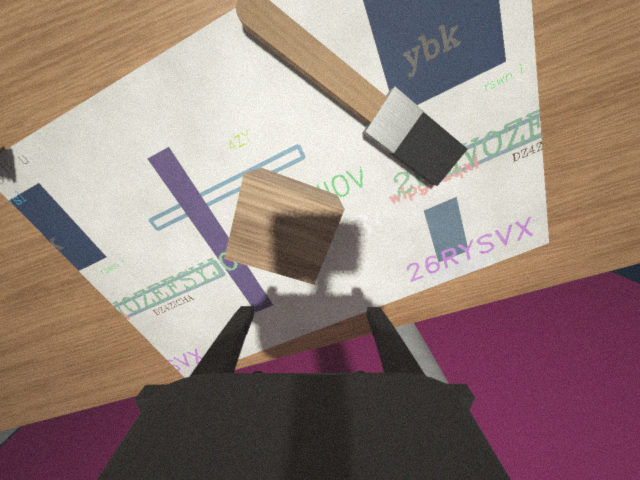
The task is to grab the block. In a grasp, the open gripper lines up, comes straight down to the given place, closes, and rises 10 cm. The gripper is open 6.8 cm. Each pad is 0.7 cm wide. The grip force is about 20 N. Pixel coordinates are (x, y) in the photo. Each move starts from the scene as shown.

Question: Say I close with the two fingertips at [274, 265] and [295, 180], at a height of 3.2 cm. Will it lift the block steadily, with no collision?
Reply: Yes

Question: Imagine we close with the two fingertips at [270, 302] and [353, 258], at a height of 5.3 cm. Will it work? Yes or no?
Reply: No

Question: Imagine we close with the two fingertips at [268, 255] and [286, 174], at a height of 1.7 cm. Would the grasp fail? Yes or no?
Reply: No

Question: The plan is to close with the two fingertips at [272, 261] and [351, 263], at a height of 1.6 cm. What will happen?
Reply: It slips out as the fingers close.

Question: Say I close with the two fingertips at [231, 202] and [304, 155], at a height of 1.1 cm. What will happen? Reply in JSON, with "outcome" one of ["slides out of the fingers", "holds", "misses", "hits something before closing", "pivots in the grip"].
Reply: {"outcome": "slides out of the fingers"}

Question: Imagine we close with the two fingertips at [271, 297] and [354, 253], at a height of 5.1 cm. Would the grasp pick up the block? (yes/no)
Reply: no

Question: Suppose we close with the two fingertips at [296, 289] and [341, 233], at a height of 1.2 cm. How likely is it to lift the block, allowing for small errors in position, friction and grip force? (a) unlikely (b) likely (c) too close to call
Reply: a

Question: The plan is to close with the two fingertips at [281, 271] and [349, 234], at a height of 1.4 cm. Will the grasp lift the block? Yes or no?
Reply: No

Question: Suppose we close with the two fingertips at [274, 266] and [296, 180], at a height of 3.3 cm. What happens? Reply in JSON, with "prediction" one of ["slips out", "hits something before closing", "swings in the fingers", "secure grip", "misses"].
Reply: {"prediction": "secure grip"}

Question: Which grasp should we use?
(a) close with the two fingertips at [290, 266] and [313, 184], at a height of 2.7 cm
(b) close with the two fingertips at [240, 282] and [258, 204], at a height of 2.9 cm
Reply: (a)

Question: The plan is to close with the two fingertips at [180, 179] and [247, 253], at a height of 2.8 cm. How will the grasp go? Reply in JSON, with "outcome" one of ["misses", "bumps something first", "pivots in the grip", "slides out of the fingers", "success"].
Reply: {"outcome": "bumps something first"}
